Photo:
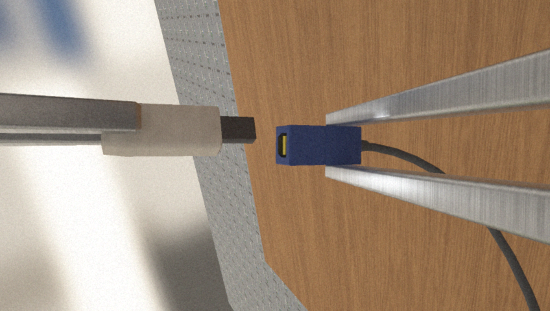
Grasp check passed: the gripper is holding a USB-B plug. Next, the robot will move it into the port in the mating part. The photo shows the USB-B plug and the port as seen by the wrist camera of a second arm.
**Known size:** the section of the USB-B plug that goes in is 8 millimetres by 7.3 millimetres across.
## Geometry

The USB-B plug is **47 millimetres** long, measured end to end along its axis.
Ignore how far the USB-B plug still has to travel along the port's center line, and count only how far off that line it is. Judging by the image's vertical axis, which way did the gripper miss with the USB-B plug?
Up
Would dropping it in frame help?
Yes
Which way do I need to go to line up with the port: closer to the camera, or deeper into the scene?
Closer to the camera.
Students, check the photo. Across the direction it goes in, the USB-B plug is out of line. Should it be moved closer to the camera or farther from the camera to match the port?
Closer
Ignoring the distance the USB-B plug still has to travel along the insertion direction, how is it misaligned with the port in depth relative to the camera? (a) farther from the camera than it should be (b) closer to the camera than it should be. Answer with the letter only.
a
